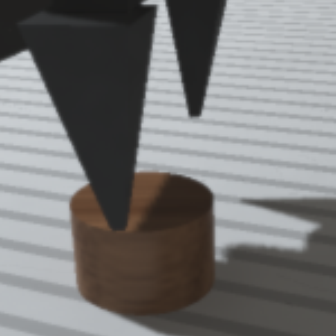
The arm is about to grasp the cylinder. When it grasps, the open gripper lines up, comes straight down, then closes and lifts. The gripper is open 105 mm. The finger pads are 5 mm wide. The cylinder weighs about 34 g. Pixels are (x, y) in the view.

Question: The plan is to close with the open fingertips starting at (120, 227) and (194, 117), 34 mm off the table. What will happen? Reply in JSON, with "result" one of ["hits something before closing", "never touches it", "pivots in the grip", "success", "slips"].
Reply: {"result": "never touches it"}
